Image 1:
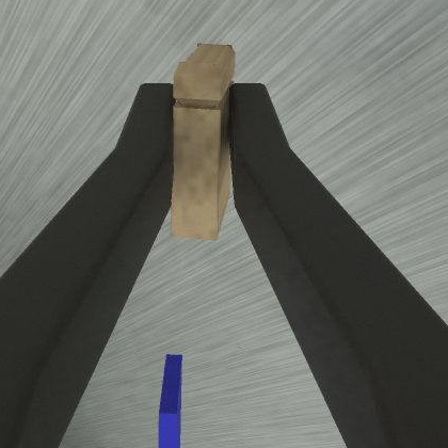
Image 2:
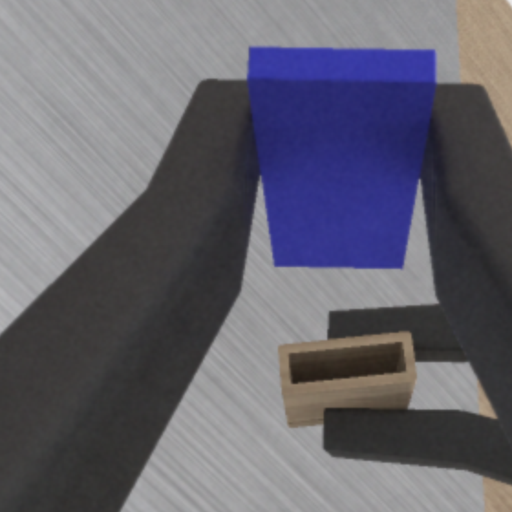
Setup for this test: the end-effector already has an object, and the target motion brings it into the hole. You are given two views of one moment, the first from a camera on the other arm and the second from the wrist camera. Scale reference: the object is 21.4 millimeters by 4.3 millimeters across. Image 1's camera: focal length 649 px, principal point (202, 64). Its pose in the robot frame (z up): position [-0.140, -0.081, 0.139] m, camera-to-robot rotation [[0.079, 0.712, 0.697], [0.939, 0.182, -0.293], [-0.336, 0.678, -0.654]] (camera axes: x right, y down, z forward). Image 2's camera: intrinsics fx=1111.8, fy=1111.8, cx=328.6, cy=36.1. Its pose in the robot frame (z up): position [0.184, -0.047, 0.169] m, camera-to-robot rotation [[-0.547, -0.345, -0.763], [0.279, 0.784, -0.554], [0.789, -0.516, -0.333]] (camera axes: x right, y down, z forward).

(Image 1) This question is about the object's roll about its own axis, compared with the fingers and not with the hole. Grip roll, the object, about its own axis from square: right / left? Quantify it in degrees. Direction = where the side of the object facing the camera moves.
0°

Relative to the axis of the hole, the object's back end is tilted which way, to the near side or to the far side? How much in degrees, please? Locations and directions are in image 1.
0°

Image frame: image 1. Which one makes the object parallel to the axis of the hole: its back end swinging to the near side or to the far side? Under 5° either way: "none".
none

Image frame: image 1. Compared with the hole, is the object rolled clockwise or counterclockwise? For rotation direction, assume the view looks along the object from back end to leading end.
clockwise

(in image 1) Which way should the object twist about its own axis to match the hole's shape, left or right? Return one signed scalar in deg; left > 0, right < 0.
7

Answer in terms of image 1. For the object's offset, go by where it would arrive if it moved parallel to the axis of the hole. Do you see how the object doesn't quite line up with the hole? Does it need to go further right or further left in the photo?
It needs to go further right.

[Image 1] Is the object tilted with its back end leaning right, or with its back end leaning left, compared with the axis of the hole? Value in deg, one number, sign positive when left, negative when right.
0

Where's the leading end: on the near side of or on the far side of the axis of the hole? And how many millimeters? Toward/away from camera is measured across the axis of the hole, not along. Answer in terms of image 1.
far side, 2.3 mm

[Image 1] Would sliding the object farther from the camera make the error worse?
Yes
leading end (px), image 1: (171, 381)
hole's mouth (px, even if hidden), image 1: (202, 211)
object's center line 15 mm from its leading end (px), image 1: (170, 433)
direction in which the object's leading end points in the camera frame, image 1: [0.03, -0.98, -0.20]
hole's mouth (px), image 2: (347, 362)
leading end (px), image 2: (338, 256)
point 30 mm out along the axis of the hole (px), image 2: (349, 322)
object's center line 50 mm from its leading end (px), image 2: (340, 131)
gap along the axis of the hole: 46.4 mm
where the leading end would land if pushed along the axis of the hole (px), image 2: (337, 328)
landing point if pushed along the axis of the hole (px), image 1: (174, 207)

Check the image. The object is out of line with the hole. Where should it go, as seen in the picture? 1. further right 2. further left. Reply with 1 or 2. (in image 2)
1

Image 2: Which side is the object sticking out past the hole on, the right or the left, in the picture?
left
